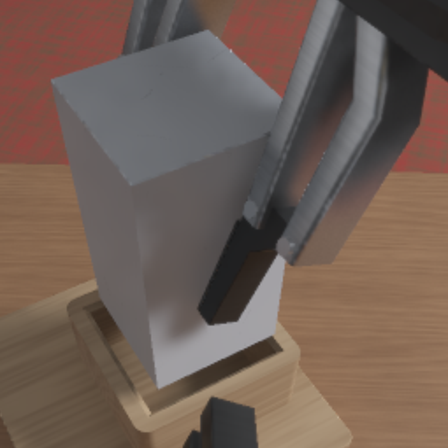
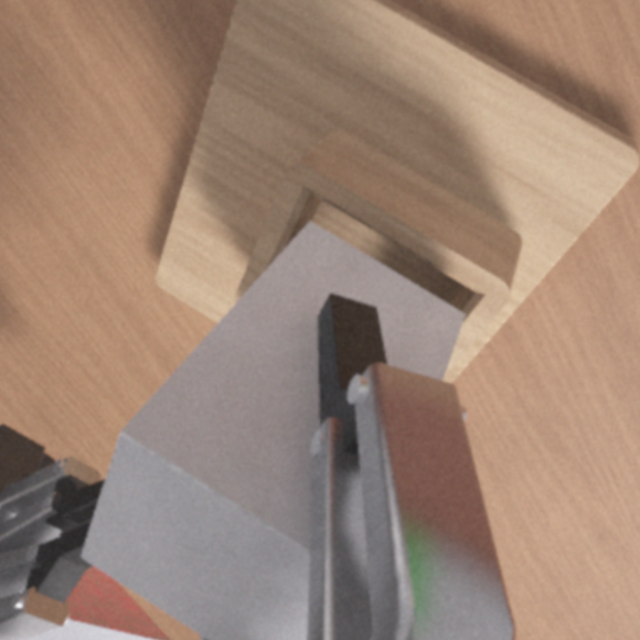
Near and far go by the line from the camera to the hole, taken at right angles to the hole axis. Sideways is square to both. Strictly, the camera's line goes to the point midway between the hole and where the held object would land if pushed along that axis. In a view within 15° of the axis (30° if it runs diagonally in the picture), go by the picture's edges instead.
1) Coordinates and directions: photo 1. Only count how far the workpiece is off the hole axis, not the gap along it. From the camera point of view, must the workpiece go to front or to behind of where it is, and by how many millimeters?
To front, 1.0 mm
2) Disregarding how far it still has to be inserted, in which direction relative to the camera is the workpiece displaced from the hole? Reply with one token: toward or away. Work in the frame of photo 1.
away
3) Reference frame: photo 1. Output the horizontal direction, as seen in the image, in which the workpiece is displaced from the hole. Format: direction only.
right
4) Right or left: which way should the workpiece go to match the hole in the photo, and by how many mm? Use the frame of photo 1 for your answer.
Left, 2.0 mm
